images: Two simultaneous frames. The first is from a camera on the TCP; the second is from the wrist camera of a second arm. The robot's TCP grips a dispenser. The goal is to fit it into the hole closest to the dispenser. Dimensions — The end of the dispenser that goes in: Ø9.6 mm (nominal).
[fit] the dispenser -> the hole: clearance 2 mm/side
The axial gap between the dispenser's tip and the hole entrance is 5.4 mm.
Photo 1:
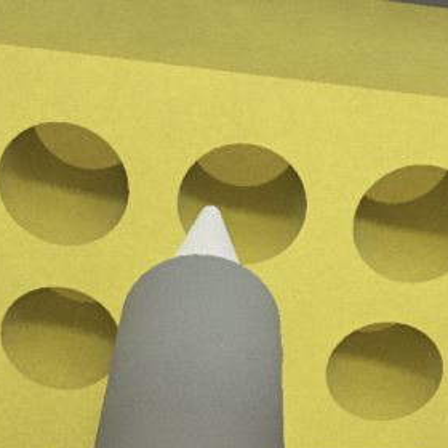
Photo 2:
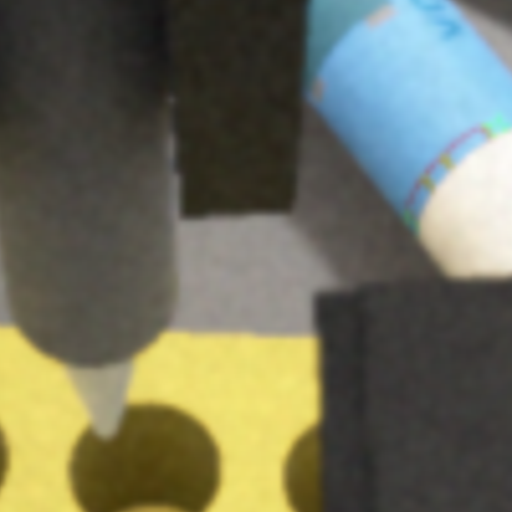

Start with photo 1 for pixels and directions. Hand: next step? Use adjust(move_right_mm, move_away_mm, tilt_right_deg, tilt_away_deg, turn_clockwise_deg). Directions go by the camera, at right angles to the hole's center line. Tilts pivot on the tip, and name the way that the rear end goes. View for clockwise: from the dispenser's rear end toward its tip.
adjust(3.2, 1.3, 0, 0, 0)
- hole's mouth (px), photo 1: [242, 206]
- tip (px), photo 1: [210, 214]
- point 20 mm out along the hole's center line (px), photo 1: [239, 300]
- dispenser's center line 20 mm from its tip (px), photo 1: [201, 315]
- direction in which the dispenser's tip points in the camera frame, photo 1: [0.00, -0.59, 0.81]
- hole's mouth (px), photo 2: [145, 469]
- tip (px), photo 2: [106, 427]
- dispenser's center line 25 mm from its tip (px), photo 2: [90, 272]
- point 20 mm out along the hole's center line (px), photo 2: [136, 354]
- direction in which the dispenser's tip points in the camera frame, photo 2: [0.01, 0.49, 0.87]
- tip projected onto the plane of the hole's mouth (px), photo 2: [109, 456]
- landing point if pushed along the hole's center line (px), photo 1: [212, 192]

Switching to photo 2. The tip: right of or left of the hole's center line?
left

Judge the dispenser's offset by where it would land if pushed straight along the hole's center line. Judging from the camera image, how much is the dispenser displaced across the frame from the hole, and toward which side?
3.0 mm toward the left
